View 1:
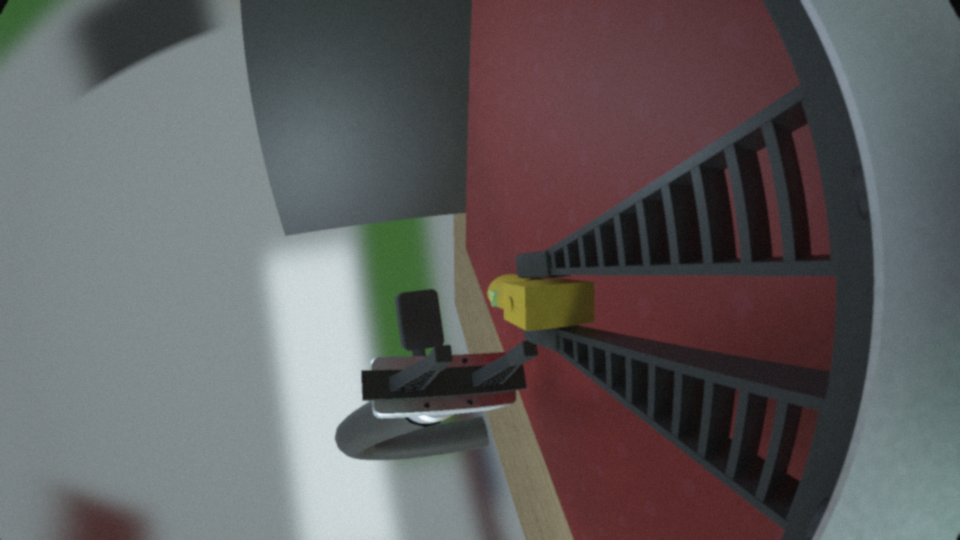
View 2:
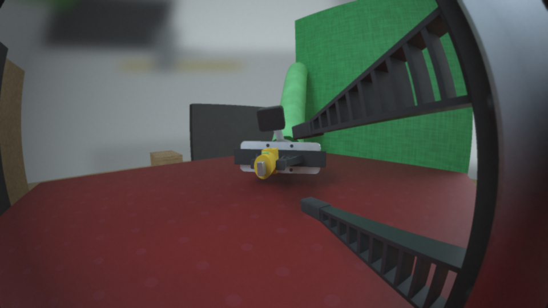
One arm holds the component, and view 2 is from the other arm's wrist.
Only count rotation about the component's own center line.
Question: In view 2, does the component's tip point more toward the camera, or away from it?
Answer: toward
